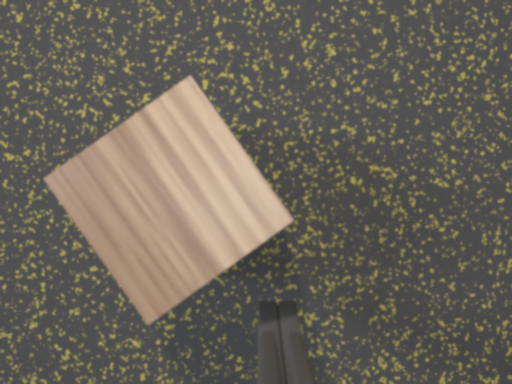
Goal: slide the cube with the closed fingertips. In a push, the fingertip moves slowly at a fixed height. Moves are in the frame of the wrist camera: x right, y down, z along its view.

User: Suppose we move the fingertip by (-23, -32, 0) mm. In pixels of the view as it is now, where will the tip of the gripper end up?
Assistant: (214, 227)

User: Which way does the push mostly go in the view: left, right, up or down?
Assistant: up

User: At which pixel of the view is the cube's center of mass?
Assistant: (191, 197)

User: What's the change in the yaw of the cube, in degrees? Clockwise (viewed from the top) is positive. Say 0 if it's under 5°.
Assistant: 0

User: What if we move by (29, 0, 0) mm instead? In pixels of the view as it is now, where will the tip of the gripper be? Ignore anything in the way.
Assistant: (352, 312)

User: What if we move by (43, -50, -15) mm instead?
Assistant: (419, 175)
